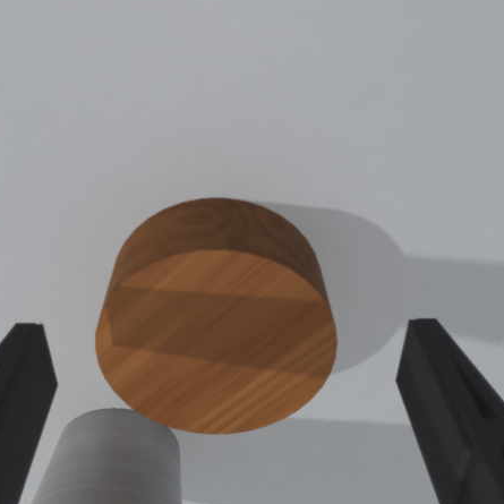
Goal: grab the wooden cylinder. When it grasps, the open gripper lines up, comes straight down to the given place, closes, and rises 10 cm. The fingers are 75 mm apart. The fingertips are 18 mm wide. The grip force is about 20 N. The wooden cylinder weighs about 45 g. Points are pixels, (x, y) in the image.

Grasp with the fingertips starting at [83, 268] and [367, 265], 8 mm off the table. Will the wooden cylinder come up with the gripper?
Yes
